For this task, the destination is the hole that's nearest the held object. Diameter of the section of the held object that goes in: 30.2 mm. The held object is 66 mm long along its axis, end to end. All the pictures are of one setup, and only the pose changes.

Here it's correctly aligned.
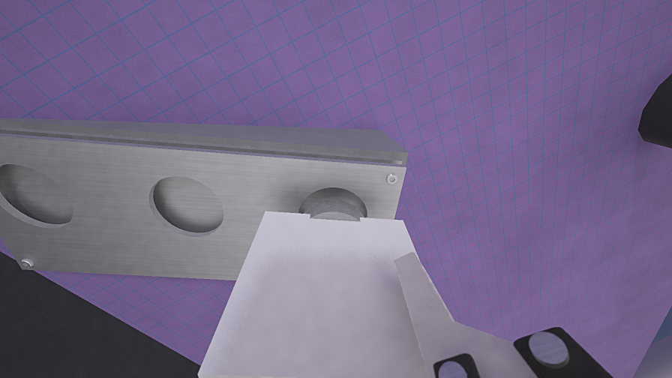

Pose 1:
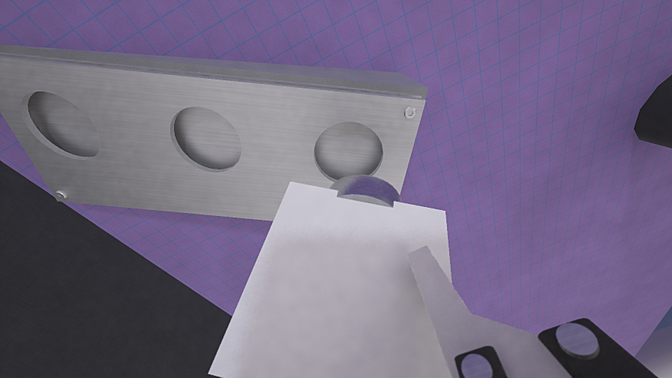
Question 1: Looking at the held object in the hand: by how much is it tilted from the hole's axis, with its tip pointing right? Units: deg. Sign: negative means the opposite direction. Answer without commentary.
11
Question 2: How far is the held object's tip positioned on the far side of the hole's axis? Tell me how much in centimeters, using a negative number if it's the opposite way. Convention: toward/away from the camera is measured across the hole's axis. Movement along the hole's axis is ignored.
0.76
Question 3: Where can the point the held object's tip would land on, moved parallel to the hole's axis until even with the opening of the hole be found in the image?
[361, 168]
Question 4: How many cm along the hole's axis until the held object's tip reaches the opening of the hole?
2.55 cm

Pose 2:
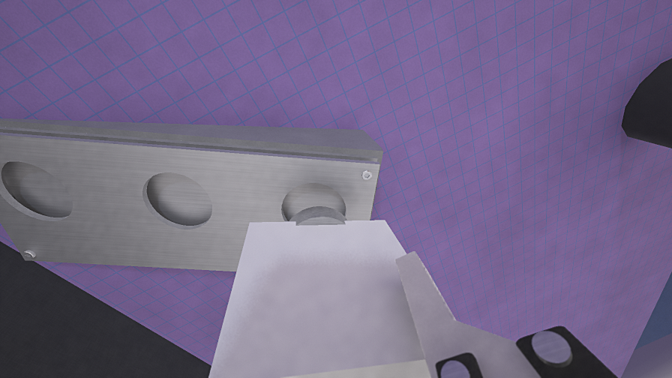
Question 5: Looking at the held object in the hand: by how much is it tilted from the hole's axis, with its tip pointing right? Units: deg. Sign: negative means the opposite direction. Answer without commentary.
-8
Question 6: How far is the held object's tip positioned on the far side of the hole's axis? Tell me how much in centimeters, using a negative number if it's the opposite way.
0.06
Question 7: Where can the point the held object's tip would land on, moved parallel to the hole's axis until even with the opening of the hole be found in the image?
[319, 213]
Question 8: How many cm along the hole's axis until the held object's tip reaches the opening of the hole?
1.69 cm

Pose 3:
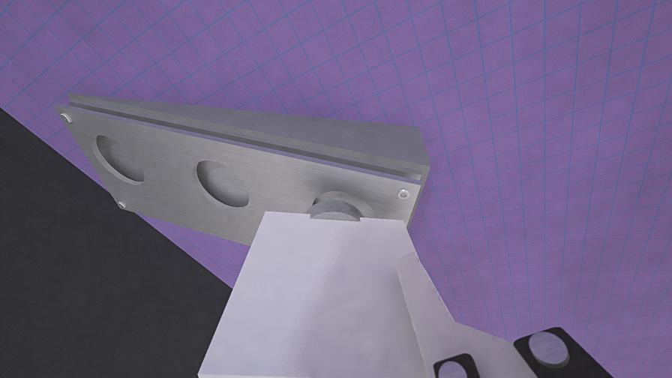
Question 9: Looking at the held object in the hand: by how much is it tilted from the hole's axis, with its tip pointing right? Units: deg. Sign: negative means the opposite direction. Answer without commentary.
-14
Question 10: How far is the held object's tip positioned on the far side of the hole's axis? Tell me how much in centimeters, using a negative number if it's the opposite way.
-0.22
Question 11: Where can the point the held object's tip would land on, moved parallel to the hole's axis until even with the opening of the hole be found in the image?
[338, 213]
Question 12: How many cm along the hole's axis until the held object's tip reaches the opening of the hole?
0.95 cm

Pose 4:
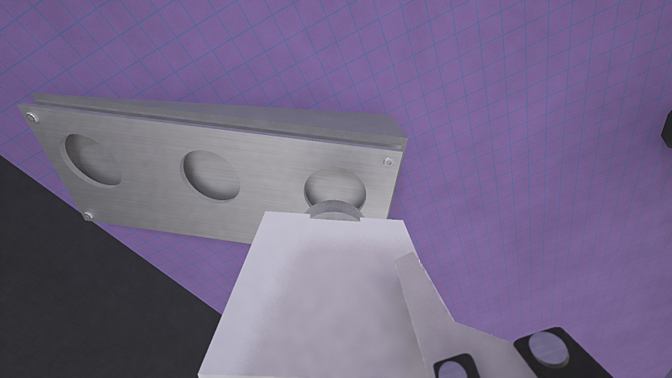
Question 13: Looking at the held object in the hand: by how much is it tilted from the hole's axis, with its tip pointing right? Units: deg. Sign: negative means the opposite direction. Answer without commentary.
-6
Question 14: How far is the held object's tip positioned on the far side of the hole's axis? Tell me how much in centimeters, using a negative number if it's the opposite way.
0.13
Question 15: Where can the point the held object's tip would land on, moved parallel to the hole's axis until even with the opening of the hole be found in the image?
[338, 197]
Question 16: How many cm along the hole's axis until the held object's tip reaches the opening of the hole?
2.35 cm

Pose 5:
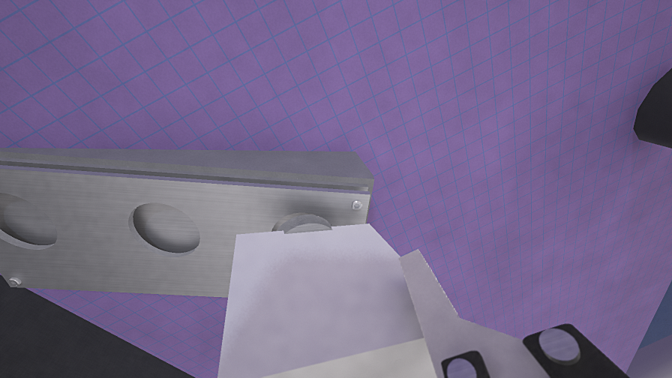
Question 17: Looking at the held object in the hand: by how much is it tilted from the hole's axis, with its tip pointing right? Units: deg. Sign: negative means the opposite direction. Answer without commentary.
-14
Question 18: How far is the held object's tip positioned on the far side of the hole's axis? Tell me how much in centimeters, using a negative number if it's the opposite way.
-0.61
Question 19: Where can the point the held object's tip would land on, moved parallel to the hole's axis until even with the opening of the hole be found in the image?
[306, 230]
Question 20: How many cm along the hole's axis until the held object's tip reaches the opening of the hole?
0.95 cm

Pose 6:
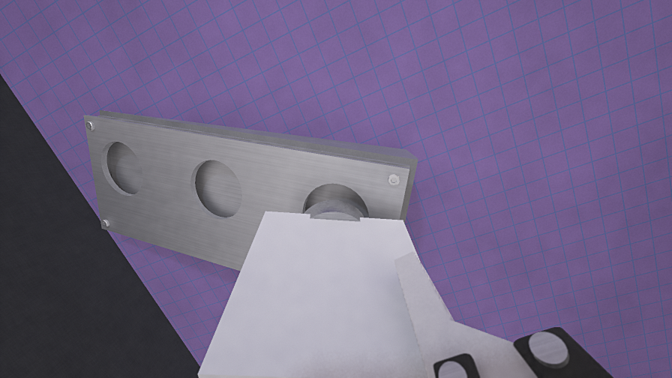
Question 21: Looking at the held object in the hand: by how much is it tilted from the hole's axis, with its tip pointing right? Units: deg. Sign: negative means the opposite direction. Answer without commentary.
-17
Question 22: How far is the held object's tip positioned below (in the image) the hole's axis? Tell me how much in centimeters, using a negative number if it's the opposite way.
0.20
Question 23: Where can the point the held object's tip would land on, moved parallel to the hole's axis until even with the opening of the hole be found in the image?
[337, 221]
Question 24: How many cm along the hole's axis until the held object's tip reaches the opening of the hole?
0.70 cm

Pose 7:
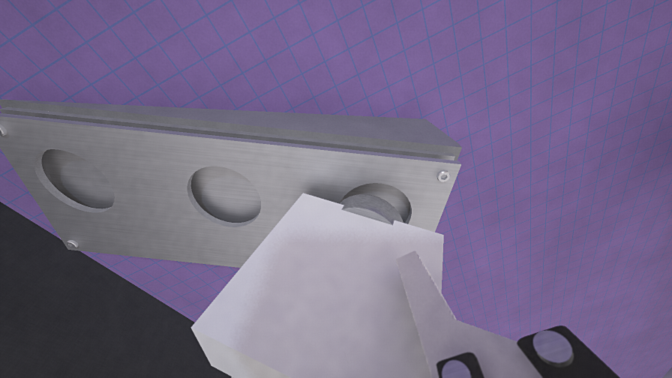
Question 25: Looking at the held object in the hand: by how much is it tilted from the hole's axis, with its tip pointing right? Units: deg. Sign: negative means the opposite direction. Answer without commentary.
17
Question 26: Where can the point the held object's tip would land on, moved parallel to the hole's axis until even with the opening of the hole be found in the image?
[368, 214]
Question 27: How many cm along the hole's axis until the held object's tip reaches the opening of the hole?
0.51 cm
